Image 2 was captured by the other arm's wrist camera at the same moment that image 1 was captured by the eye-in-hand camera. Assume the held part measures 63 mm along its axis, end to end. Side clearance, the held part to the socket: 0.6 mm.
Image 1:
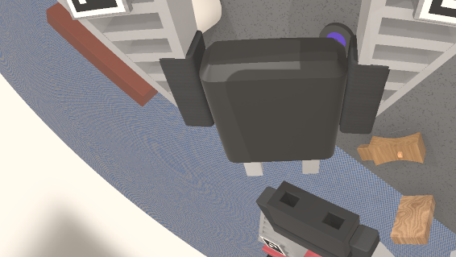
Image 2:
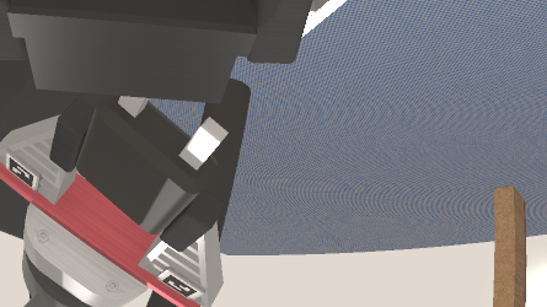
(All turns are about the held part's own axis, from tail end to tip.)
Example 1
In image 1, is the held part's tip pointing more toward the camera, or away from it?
Away

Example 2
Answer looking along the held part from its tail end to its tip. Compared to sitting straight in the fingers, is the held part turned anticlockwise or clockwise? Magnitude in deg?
Anticlockwise, 6 degrees

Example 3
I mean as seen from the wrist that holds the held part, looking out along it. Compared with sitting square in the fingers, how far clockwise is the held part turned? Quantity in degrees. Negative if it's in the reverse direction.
-6
